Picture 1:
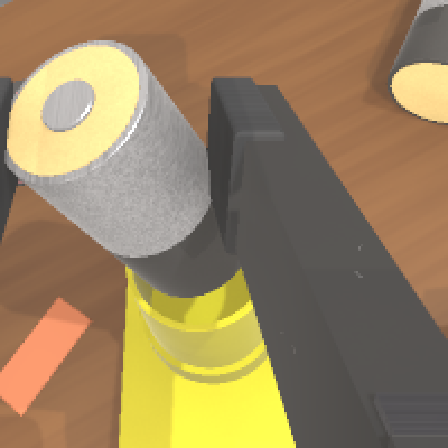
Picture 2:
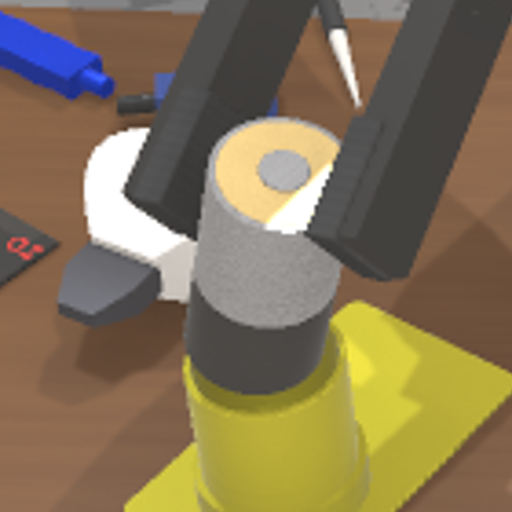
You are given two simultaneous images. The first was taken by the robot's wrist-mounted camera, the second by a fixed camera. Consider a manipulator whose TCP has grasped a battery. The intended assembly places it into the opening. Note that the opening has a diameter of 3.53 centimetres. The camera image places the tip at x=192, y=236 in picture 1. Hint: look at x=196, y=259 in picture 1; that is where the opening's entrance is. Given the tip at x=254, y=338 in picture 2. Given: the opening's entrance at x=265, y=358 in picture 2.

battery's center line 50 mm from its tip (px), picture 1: x=97, y=136
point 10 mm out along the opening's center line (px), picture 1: x=192, y=243
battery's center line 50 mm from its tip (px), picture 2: x=278, y=204
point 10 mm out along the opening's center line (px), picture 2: x=260, y=328
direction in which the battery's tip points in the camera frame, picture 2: [-0.24, 0.70, 0.67]
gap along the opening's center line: 8.8 mm
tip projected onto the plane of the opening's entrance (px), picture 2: x=258, y=365
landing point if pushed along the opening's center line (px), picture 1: x=195, y=250

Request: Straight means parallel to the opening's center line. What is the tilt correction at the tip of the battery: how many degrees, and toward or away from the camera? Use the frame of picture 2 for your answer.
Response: 11.7° toward the camera

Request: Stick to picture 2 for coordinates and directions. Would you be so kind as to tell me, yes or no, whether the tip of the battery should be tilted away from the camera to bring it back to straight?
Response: No

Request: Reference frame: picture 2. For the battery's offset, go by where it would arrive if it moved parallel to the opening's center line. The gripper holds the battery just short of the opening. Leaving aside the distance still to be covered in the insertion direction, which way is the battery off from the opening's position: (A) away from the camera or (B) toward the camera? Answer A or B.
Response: B

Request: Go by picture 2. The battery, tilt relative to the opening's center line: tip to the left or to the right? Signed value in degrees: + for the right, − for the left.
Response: -11.1
